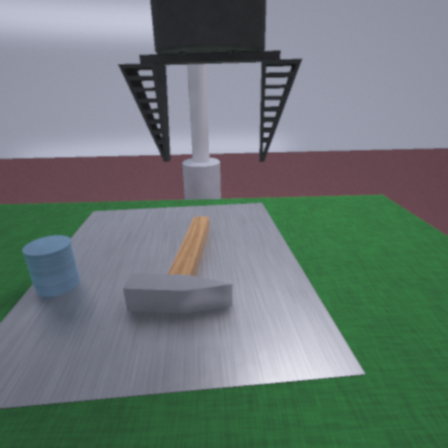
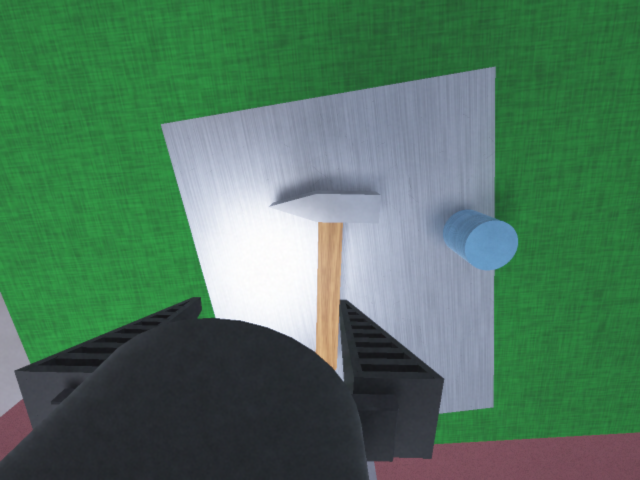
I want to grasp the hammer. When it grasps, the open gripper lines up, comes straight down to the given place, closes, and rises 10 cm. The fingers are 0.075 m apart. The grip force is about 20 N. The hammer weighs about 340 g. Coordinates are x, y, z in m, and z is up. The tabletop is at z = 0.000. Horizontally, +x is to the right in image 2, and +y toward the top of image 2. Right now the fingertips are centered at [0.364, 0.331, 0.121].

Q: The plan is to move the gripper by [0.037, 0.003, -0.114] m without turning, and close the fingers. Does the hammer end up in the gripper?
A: Yes

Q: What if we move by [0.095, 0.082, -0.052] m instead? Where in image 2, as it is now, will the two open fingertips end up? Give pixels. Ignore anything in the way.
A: [368, 147] and [487, 149]

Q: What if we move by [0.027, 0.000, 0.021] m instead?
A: [240, 324] and [398, 327]

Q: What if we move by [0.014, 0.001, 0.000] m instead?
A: [227, 301] and [365, 303]

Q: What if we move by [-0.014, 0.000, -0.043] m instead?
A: [204, 273] and [314, 275]

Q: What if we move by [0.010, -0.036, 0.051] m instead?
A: [187, 441] and [367, 444]

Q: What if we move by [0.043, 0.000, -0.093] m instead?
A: [294, 250] and [384, 251]

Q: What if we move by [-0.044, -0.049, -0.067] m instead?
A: [185, 318] and [279, 319]

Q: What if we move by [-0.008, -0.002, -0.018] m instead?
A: [200, 291] and [324, 293]
